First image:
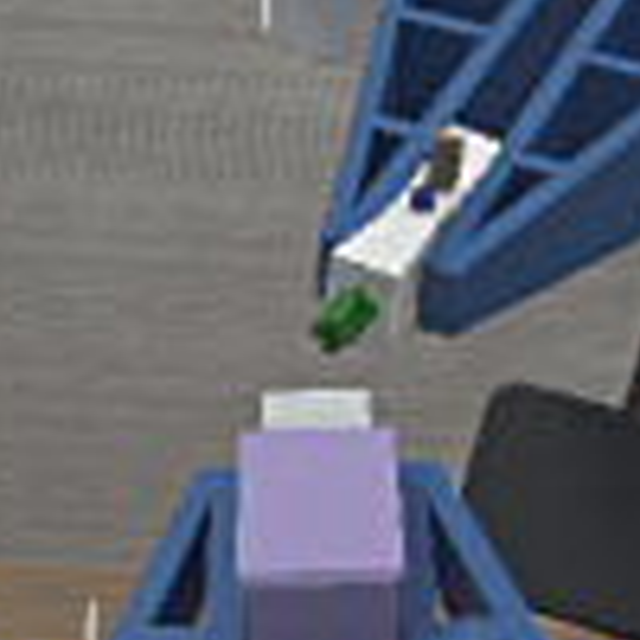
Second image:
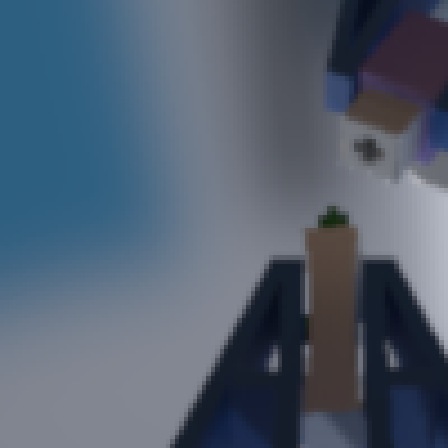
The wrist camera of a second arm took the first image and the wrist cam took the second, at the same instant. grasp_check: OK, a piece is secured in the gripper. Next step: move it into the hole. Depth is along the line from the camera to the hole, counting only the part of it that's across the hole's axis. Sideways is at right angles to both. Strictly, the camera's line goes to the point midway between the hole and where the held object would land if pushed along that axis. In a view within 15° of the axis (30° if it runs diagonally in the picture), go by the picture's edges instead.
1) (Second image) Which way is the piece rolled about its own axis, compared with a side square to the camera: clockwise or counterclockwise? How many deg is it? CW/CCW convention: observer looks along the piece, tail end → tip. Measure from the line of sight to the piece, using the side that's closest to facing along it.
Hard to tell from this view: probably between 35° clockwise and 15° counterclockwise. I'd look again from closer, or from another side.
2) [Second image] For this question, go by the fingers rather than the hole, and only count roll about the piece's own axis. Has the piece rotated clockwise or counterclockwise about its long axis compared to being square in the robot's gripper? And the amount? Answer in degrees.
Unclear from this view: somewhere between 10° clockwise and 28° counterclockwise. A closer look or another angle would help.
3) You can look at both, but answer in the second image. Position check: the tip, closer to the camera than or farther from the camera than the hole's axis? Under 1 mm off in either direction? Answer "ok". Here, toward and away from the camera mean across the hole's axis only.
ok
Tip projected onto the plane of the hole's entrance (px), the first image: (332, 418)
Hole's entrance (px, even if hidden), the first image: (317, 431)
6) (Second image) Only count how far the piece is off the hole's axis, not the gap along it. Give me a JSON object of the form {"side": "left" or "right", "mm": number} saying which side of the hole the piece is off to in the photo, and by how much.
{"side": "right", "mm": 1.5}
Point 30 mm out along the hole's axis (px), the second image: (246, 306)
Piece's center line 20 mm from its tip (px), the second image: (334, 350)
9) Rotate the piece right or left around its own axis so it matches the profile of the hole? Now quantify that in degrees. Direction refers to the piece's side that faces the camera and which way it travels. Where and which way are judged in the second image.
Unclear from this view: probably between 9° left and 29° right. I'd look again from closer, or from another side.
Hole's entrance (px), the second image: (369, 150)
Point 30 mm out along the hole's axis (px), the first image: (311, 239)
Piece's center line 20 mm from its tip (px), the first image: (424, 224)
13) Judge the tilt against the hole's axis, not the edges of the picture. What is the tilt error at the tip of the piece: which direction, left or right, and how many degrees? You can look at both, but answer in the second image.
Left, 25°
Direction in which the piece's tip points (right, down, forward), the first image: [-0.43, 0.42, -0.80]
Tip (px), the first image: (329, 337)
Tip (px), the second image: (334, 217)
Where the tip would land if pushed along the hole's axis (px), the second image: (377, 161)
